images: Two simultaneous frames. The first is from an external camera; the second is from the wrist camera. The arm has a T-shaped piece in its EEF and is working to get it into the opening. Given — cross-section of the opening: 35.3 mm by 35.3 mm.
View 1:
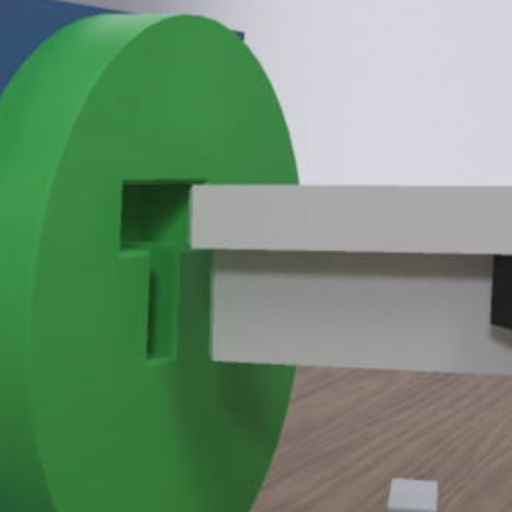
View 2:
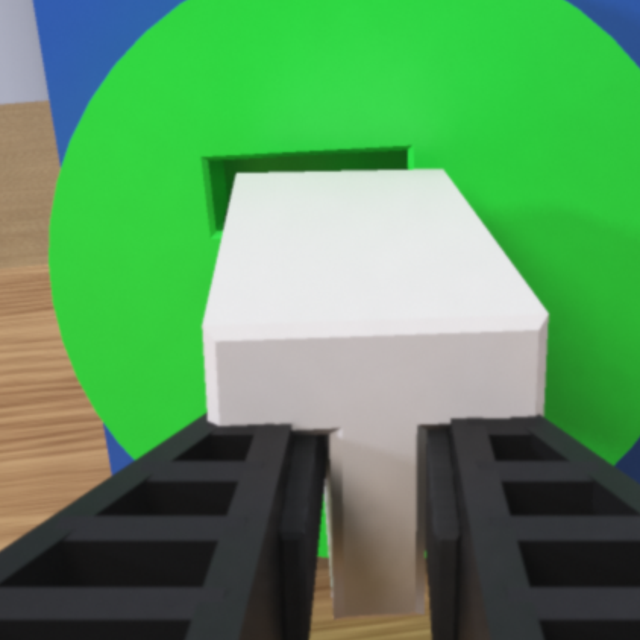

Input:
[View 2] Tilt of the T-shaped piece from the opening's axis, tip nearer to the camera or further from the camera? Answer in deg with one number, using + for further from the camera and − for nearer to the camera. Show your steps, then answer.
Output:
If it were straight, the T-shaped piece would be seen about 20° from end-on
It's seen about 17° from end-on
Its back end leans 20 - 17 = 3° nearer to the camera, so its tip points further from the camera
=> 3

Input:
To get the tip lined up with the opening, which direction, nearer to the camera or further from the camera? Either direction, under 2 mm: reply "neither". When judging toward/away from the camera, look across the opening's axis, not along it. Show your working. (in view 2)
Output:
View 2: tip at [341, 268], opening at [315, 251]
View 1: tip at [217, 273], opening at [165, 271]
Let g be the gap along the axis, d the offset away from view 2's camera, and s the offset to the right in view 2
s ≈ 5.1 mm
In view 2 it looks 1.9 mm out along the axis: 0.33 g + 0.94 d - 0.04 s = 1.9
In view 1 it looks 10.7 mm out along the axis: 0.88 g - 0.06 d + 0.47 s = 10.7
Solving: g = 9.4 mm, d = -1.0 mm
=> neither

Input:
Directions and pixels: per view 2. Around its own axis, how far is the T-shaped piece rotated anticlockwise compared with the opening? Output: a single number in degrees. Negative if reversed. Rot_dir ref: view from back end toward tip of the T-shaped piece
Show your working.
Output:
Across its tip, its midline runs from [248, 270] to [433, 265]
Matched to the opening, that would run from [248, 275] to [433, 260]
So it's rolled about 3° clockwise
=> -3

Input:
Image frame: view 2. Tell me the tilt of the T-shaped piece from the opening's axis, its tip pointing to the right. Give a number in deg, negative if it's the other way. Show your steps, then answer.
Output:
Tip at [341, 268]
50 mm back along its center line: [362, 384]
If it were straight, that would be at [326, 403]
The difference has a component of 32.6 px to the right
At about 7.92 px/mm, that's 32.6 / 7.92 = 4.1 mm
Its back end leans asin(4.1 / 50) = 5° that way, so its tip points to the left
=> -5

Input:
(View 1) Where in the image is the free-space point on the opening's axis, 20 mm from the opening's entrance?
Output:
[254, 278]

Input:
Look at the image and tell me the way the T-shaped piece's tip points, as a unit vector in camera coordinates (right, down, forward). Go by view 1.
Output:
[-0.92, 0.00, 0.40]

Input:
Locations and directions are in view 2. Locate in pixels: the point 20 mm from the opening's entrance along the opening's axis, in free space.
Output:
[307, 291]

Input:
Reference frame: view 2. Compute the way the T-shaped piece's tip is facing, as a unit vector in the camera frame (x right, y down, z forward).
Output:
[-0.09, -0.29, 0.95]

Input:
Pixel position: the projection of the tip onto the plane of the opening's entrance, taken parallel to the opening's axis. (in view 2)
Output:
[343, 250]

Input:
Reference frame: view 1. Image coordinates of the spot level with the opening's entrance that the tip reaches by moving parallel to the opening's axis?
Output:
[177, 270]
